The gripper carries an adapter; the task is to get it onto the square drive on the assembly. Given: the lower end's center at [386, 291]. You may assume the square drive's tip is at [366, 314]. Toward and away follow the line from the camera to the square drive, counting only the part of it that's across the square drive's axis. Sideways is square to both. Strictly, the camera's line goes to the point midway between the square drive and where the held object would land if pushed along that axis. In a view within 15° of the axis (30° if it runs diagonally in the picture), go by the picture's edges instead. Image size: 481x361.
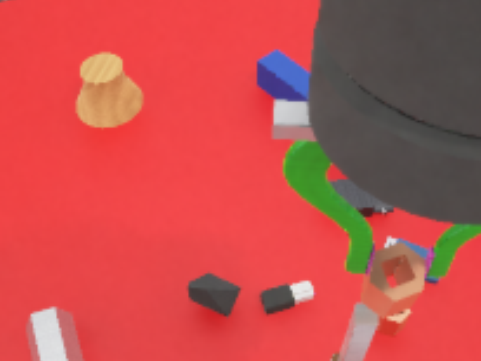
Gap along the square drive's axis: 21 mm
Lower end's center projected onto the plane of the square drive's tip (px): [377, 314]
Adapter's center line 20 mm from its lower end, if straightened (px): [396, 265]
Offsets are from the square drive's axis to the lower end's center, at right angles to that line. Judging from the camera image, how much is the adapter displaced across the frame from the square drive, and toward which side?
4 mm toward the right
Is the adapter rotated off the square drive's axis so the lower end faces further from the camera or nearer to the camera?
Further
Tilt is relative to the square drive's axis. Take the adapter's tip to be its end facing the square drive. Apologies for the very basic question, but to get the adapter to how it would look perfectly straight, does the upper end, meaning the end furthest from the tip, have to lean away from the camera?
Yes
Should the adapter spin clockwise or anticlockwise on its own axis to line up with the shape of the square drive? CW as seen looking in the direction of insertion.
Clockwise
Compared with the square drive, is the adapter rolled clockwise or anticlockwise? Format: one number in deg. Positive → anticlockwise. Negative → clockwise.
24
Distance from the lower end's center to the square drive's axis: 4 mm
